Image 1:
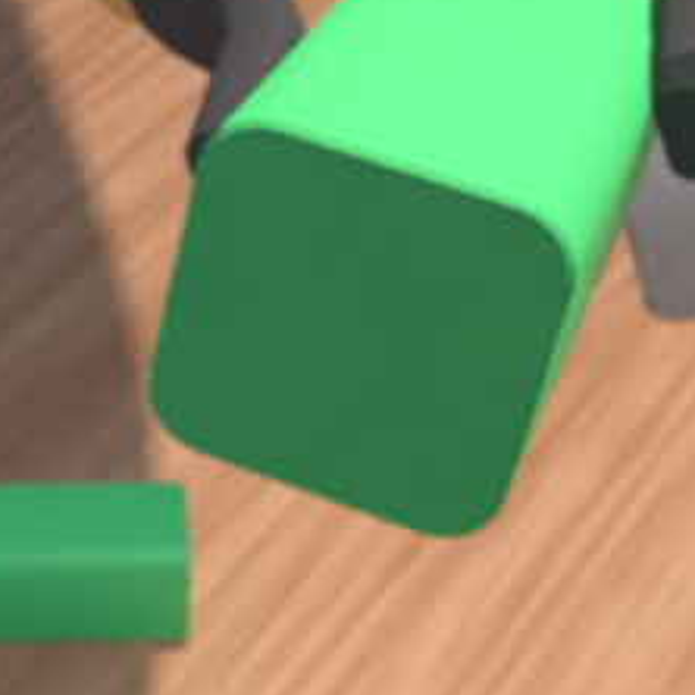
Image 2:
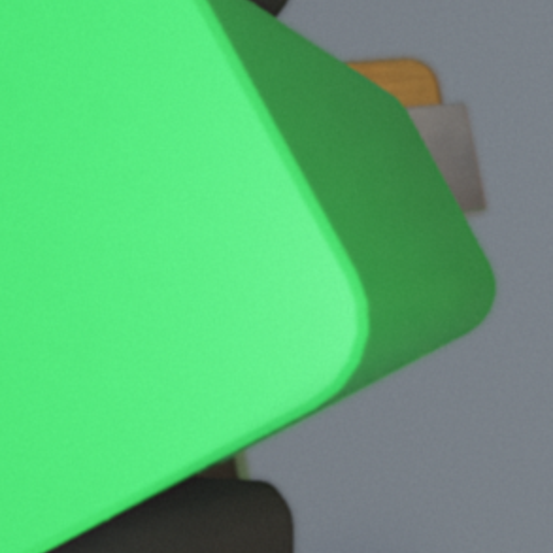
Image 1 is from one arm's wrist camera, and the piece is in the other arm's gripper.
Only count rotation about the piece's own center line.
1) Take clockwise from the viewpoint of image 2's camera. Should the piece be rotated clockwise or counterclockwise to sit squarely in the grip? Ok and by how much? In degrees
clockwise, 28°

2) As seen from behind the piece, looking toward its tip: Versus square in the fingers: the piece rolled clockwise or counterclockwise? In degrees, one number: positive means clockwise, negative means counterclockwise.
-28
